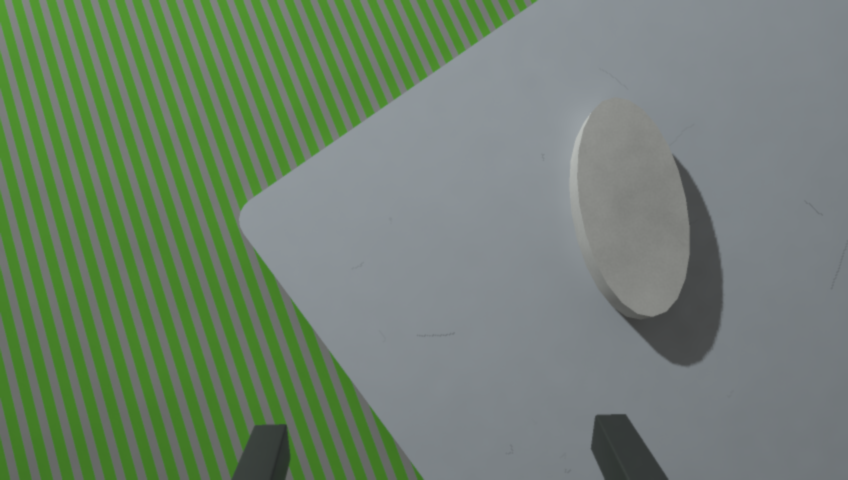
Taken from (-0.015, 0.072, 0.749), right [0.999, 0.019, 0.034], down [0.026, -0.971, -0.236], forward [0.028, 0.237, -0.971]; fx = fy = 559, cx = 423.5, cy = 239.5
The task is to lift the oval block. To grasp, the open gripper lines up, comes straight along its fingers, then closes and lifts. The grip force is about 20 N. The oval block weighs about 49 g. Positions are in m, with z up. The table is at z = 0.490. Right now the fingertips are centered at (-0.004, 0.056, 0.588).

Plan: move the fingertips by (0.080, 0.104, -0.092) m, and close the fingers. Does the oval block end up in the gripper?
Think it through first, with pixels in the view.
Open fingertips: (512, 191) and (683, 189)
Their height above the table: 0.007 m
Way in: clear.
The fingers overlap it by 0.011 m from their tips.
Width at the pads: 0.050 m
Once gripped, the pads press on it head-on.
Weight: about 49 g
Center of mass: (627, 205)
The pads can hold that.
Answer: Yes.

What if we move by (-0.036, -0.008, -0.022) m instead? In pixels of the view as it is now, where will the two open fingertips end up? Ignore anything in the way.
(181, 460) and (455, 451)

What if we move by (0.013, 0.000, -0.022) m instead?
(347, 434) and (611, 426)

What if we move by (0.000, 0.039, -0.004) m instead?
(302, 300) and (581, 294)

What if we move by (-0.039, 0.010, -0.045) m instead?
(205, 395) and (442, 388)

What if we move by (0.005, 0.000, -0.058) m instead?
(333, 424) and (555, 417)

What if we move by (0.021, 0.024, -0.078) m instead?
(382, 360) and (579, 354)
